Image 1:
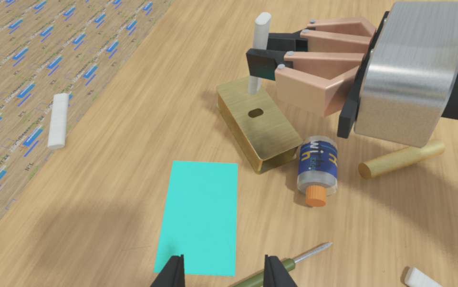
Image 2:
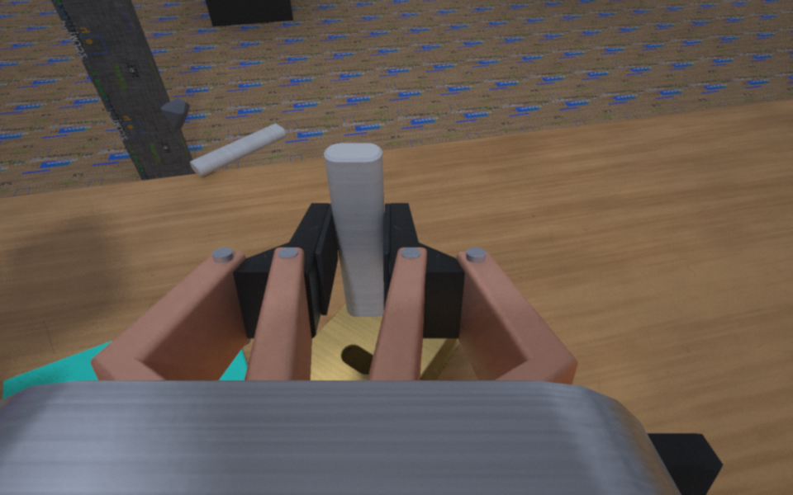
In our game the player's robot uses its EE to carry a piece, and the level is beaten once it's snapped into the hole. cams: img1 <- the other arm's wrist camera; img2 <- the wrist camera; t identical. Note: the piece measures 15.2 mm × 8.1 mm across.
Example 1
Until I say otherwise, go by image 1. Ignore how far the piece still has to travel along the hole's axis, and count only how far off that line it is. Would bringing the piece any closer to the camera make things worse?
No

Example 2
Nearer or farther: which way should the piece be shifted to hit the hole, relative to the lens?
Nearer

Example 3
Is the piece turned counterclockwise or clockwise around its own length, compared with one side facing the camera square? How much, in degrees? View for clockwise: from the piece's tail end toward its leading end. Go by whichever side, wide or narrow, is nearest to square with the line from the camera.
22° clockwise

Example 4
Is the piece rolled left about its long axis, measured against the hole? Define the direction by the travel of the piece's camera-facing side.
no

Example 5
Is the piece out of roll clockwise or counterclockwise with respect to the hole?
counterclockwise

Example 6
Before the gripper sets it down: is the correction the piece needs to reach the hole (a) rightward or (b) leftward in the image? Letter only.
a

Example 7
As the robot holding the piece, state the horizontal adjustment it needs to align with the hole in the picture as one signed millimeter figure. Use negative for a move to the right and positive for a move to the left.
-5.0 mm

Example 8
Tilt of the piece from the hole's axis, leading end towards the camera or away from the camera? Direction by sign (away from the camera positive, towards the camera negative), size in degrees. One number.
1

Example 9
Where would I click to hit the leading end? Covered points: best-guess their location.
(254, 89)

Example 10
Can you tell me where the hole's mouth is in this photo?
(255, 112)

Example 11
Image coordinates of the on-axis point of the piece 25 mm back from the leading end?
(256, 67)

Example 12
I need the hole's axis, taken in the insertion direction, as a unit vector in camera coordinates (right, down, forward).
[-0.03, 0.55, 0.84]

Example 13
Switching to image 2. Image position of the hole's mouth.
(359, 359)

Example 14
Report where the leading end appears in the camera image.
(367, 308)

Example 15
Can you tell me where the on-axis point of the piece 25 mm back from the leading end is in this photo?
(363, 263)

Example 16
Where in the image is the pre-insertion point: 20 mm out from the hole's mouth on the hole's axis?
(356, 331)

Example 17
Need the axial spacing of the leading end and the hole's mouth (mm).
24.6

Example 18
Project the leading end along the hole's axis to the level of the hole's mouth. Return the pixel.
(369, 344)

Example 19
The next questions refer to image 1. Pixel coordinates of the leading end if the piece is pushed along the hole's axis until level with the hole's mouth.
(251, 107)
